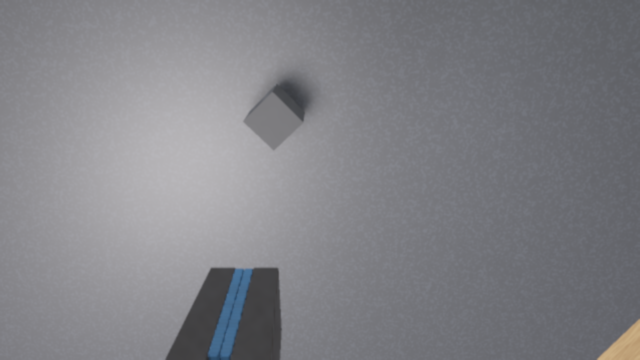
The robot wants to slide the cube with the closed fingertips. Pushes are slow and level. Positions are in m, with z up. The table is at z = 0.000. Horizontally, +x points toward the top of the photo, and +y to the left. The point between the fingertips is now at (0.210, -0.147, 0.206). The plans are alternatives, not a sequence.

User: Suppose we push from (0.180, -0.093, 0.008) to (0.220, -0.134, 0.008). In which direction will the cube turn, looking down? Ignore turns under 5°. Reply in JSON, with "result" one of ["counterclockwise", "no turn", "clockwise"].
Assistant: {"result": "clockwise"}

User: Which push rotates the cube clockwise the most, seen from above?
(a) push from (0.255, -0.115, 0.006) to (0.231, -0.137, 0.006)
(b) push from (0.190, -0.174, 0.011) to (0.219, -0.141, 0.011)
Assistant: (a)

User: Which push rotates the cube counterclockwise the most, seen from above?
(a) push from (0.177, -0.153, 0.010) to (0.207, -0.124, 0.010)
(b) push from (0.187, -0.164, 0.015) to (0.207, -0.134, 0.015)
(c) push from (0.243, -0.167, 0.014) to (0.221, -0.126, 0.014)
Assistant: (c)

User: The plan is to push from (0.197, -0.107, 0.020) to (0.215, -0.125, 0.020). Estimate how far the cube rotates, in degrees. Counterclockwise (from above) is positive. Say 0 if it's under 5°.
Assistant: -44

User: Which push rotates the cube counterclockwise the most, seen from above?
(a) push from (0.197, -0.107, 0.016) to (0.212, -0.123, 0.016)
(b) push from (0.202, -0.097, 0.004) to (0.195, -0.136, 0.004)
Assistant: (b)

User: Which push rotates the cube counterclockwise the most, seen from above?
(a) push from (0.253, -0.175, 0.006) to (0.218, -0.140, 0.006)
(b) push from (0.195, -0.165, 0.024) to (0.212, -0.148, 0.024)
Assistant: (b)
